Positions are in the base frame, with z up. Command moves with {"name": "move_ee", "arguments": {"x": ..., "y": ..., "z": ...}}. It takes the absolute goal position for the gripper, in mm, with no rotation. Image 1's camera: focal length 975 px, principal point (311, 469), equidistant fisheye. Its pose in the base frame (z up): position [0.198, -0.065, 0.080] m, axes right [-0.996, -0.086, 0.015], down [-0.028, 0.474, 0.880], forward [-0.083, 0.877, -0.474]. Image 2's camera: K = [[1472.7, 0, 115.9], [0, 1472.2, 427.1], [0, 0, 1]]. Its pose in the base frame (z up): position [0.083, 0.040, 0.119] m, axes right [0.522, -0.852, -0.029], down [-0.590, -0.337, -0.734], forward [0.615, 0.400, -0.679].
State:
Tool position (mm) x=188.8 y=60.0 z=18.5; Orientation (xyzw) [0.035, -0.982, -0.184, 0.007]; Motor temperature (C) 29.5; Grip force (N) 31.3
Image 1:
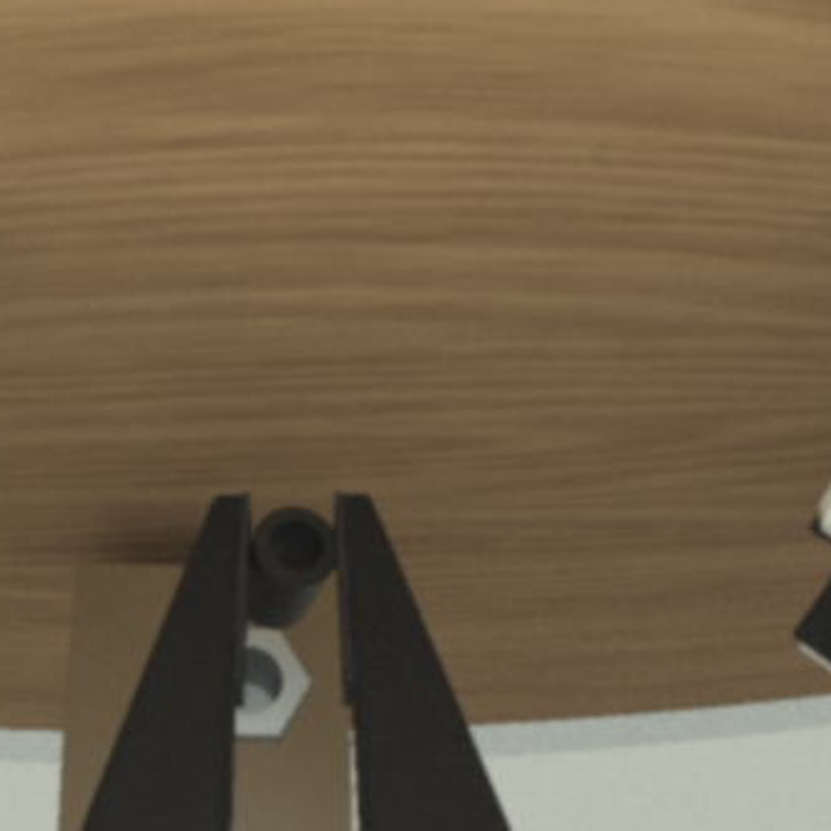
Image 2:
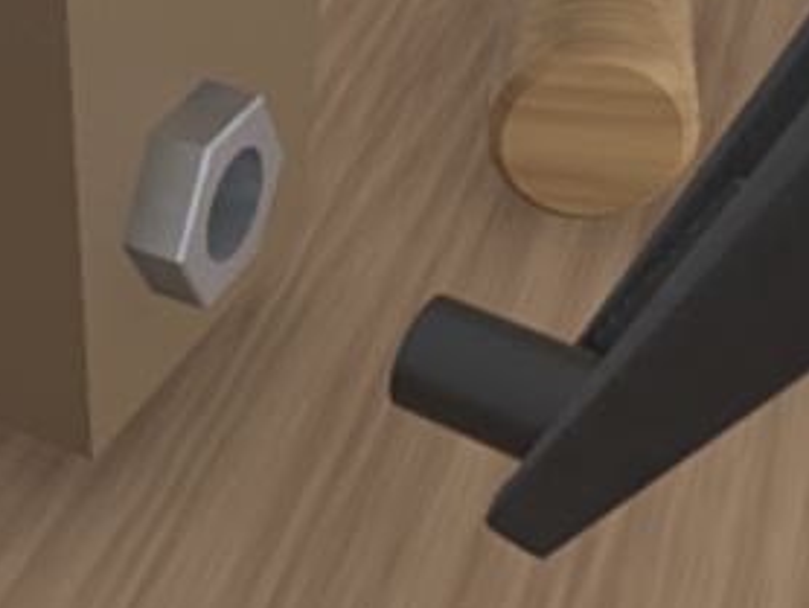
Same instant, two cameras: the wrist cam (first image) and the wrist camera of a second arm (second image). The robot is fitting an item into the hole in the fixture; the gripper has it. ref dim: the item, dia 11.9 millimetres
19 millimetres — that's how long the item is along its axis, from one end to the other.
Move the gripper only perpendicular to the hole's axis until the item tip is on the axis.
{"name": "move_ee", "arguments": {"x": 192.1, "y": 60.0, "z": 26.0}}
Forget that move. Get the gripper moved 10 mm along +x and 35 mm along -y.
{"name": "move_ee", "arguments": {"x": 198.8, "y": 25.0, "z": 18.5}}
